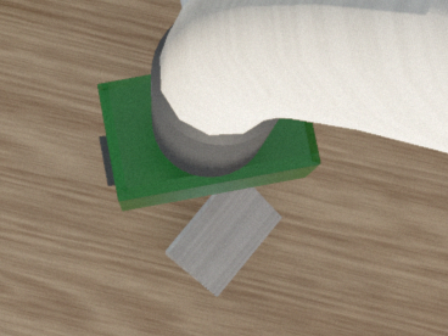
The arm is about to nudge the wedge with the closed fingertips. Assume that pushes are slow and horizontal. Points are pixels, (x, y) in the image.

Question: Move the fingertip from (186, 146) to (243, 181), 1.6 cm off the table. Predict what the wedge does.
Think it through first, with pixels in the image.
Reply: In the image, it goes mostly right.
The center of mass is at (217, 228).
The push's line passes above the center of mass.
Pushing right, above the center of mass, turns it clockwise.
Answer: It slides, and turns clockwise by about 20° (seen from above).
